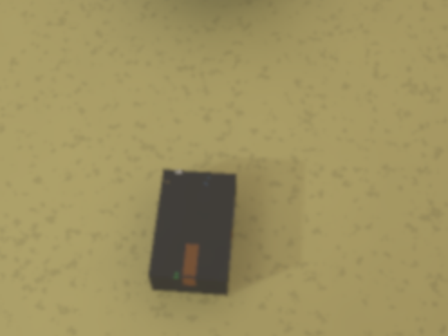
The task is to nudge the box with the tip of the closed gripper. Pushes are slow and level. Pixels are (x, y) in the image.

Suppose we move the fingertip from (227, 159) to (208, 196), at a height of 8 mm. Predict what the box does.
It slides along with almost no turn.

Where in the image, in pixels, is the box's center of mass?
(194, 231)
